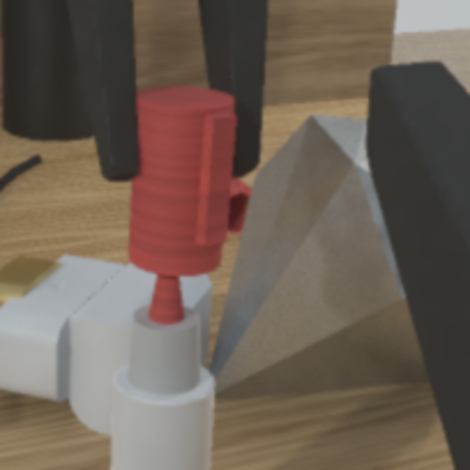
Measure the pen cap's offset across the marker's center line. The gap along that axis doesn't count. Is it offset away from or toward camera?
Away
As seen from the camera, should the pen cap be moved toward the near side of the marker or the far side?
near
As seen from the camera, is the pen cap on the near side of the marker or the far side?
far
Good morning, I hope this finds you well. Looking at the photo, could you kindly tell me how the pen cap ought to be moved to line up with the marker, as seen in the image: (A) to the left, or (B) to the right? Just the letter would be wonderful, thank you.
A
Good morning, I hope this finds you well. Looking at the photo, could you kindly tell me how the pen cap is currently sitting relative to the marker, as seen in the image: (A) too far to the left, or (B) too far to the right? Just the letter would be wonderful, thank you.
B
